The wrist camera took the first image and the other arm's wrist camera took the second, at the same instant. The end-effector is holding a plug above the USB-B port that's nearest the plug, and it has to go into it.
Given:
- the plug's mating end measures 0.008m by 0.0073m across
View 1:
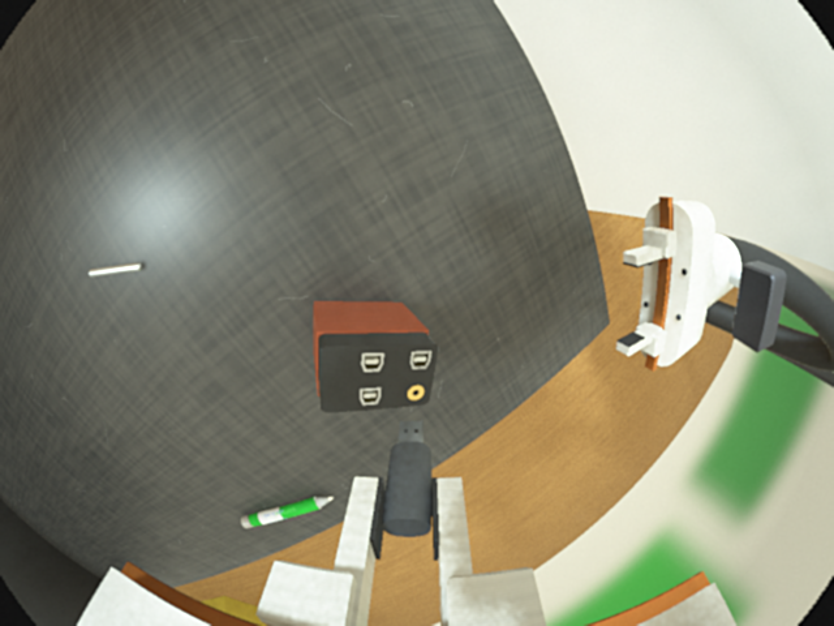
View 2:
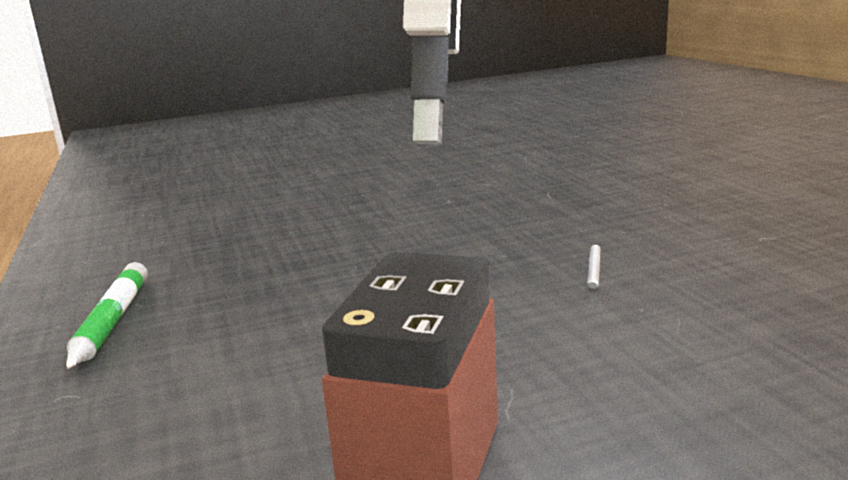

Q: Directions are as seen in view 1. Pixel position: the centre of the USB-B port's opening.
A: (372, 362)

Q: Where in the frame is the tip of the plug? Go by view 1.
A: (412, 428)

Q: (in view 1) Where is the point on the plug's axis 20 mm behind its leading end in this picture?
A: (409, 469)

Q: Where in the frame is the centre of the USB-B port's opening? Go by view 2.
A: (445, 286)

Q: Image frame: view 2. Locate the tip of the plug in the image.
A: (427, 142)

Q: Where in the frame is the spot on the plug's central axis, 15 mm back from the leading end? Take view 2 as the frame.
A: (429, 90)

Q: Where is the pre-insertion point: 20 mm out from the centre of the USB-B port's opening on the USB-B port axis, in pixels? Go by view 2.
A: (441, 227)

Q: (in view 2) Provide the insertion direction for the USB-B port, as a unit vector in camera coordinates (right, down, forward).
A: [0.07, 0.93, 0.36]

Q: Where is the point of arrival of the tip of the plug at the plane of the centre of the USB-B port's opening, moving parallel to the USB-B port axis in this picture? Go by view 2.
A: (436, 291)

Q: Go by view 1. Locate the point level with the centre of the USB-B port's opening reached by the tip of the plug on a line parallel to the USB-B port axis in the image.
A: (379, 365)

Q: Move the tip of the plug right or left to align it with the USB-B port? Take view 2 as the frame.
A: Right

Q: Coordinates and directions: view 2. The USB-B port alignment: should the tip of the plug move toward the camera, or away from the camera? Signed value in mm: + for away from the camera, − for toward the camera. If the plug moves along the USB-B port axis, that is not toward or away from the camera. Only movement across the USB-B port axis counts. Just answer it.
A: 3.0

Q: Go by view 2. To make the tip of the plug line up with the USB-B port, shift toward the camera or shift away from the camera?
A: Away

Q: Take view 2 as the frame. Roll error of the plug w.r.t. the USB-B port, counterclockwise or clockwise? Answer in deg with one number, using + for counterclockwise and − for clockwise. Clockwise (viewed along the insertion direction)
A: 9

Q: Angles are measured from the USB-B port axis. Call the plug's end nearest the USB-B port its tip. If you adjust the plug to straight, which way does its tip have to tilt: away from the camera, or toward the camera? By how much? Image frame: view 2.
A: Away from the camera, 20 degrees

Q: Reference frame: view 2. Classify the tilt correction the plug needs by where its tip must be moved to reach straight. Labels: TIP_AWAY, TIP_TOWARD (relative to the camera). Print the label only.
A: TIP_AWAY

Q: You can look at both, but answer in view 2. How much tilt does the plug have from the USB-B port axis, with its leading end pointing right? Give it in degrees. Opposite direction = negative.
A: -6

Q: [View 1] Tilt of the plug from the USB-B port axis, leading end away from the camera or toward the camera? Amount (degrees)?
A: Away, 9°

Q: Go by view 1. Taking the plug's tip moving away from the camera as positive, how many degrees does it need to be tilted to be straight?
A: -9°
